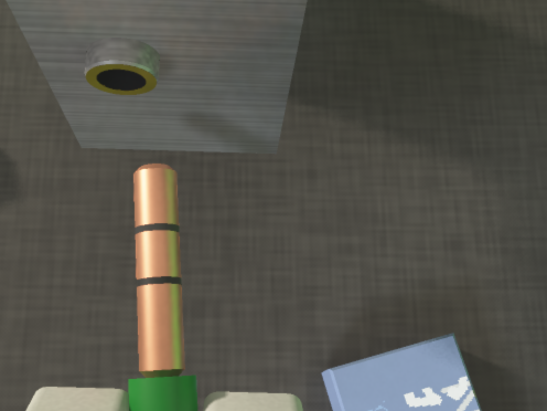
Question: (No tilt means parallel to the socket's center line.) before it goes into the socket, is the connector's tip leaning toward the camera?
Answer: yes

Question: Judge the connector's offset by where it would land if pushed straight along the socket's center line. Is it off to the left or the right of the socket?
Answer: right

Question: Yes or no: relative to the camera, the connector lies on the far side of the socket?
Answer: Yes

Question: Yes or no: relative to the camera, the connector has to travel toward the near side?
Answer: Yes

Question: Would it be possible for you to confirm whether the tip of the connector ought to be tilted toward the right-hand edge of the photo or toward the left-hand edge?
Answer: It ought to be tilted toward the right-hand edge.

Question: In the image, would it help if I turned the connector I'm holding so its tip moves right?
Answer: Yes

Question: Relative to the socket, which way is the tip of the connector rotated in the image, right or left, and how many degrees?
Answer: Left, 5 degrees
